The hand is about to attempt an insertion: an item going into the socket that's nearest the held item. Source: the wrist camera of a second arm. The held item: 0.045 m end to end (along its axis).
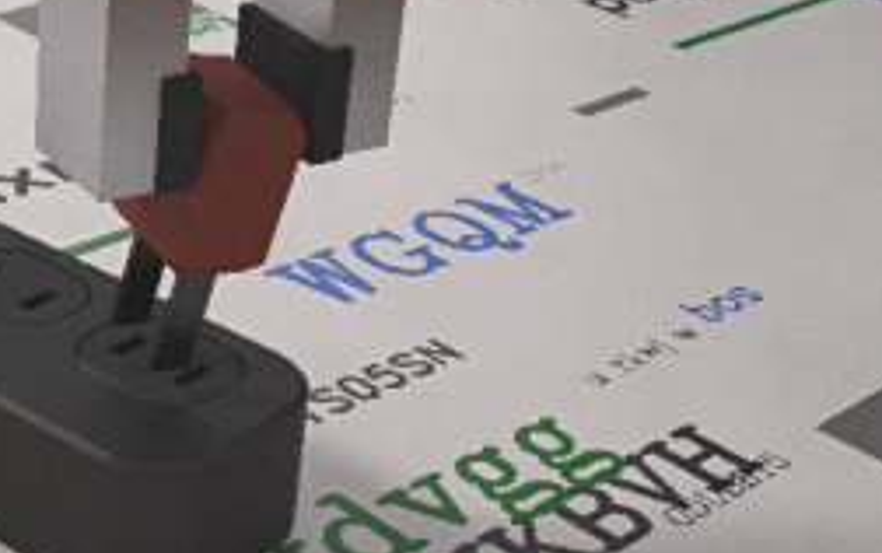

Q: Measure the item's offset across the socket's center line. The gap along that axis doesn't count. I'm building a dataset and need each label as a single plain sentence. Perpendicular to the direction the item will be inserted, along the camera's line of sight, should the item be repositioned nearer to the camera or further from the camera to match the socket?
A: It should be repositioned further from the camera.
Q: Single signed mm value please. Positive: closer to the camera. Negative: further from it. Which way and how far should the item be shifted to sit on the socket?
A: -3.0
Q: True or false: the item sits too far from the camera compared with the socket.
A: False
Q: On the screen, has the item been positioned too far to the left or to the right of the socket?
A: It has been positioned too far to the left.
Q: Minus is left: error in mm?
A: -2.3 mm
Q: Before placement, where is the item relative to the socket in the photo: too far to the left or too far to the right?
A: It's too far to the left.
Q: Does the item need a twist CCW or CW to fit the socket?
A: It needs a 19° twist CCW.
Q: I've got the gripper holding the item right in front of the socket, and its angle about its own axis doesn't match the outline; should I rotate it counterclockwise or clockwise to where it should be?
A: Rotate it 19° counterclockwise.
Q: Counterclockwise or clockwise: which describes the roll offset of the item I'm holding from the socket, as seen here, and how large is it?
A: Clockwise, 19°.
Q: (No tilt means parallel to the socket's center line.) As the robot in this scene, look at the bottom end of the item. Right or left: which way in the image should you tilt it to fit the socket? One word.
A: right
